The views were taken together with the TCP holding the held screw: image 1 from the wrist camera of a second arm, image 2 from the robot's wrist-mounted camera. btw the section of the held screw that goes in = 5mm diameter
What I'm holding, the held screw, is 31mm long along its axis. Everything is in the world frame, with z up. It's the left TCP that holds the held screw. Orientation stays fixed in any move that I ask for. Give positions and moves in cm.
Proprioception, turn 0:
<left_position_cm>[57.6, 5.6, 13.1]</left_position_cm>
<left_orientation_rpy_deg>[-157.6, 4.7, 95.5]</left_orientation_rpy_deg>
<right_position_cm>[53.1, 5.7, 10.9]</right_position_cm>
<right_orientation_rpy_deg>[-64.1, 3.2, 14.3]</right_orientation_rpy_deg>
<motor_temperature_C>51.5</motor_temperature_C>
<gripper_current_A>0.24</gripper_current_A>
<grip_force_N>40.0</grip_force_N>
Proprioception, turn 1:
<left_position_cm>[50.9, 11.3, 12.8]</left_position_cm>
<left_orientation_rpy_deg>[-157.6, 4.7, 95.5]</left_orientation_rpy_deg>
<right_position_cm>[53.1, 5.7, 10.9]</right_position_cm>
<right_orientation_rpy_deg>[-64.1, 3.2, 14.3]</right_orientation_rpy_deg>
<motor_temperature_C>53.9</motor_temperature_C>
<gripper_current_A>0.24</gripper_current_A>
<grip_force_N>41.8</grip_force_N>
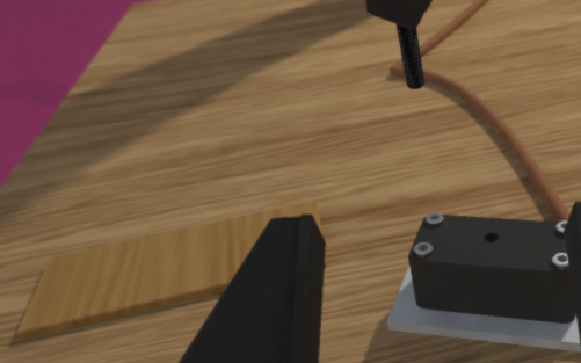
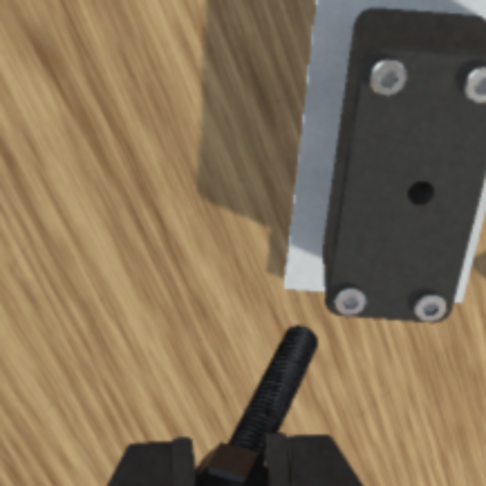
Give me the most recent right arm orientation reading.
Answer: [-64.1, 3.2, 14.3]

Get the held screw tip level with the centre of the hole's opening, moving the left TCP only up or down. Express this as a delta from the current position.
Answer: [0.0, 0.0, -7.5]
